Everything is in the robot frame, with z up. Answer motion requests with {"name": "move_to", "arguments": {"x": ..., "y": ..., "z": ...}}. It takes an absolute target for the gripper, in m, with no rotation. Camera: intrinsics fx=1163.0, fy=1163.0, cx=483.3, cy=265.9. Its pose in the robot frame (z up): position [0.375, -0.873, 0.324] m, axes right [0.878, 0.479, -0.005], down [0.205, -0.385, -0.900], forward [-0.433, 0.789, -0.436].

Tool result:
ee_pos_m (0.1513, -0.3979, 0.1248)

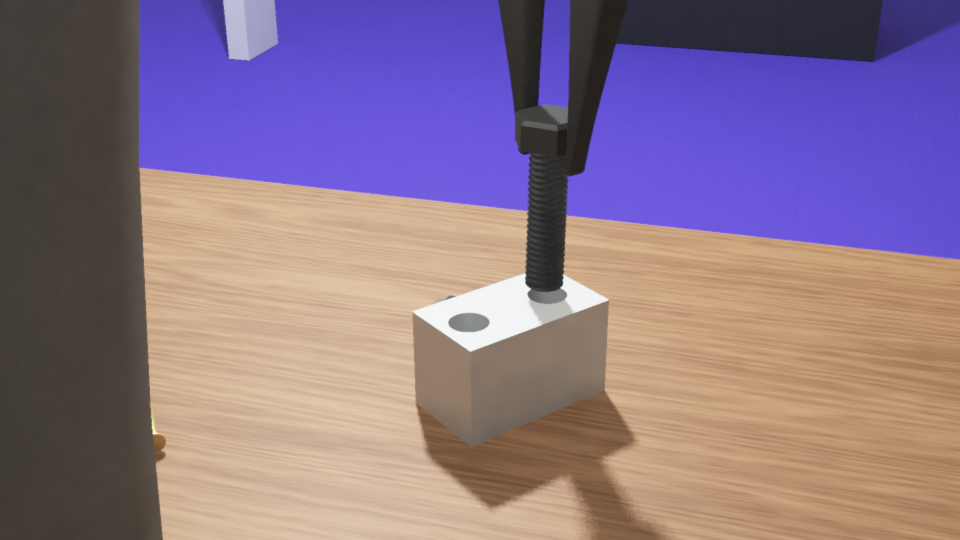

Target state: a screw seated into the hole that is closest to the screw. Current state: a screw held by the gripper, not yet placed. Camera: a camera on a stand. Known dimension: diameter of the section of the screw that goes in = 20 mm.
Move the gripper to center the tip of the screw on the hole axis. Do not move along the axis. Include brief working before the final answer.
Now at (0.1513, -0.3979, 0.1248)
Move by (0.0009, 0.0023, 0.0000)
x: 0.1513 + 0.0009 = 0.1522
y: -0.3979 + 0.0023 = -0.3956
z: 0.1248 + 0.0000 = 0.1248
Answer: {"name": "move_to", "arguments": {"x": 0.1522, "y": -0.3956, "z": 0.1248}}
